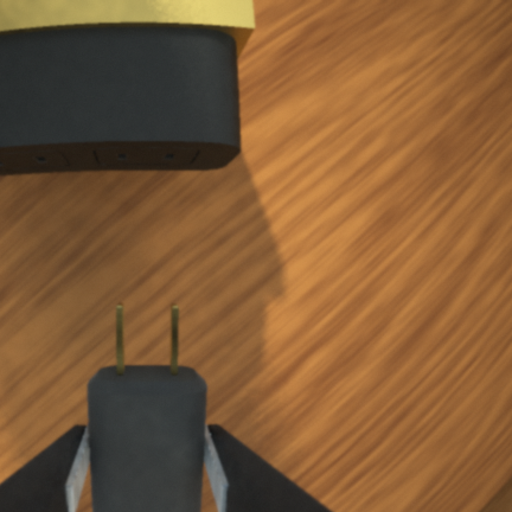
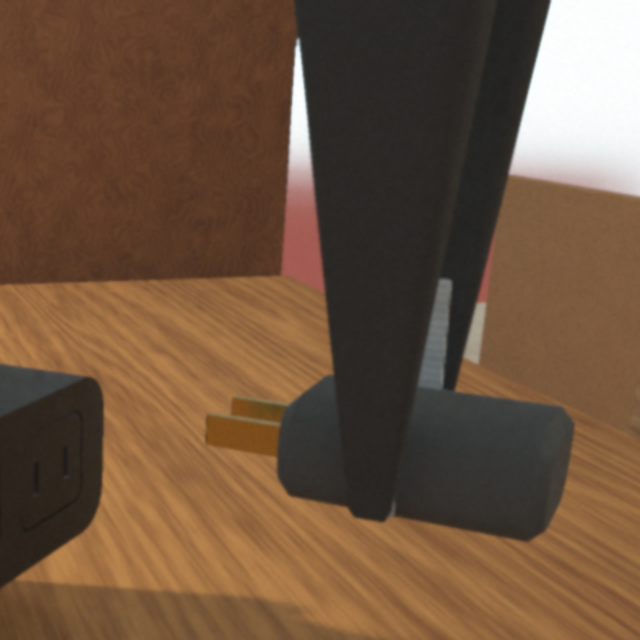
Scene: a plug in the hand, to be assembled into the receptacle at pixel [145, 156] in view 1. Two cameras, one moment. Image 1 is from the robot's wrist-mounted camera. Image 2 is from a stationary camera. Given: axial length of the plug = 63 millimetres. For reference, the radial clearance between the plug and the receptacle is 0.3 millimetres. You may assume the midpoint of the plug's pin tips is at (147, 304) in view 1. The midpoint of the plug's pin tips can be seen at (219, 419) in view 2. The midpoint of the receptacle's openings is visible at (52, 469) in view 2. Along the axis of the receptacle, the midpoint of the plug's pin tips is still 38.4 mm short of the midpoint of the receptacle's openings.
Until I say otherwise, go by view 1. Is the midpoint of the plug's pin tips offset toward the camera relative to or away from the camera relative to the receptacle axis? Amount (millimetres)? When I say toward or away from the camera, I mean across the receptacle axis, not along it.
18 mm toward
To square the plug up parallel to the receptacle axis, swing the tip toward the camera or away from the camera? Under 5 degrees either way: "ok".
ok
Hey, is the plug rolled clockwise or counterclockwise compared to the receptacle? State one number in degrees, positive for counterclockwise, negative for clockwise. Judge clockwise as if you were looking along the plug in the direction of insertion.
+1
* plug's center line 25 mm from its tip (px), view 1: (147, 406)
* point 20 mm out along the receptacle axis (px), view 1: (146, 229)
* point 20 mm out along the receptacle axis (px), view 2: (134, 485)
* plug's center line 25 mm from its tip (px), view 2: (342, 439)
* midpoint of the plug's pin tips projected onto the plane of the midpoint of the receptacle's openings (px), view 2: (52, 393)
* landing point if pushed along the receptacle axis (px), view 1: (146, 140)
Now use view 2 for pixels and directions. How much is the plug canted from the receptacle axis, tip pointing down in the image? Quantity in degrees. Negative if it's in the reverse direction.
0
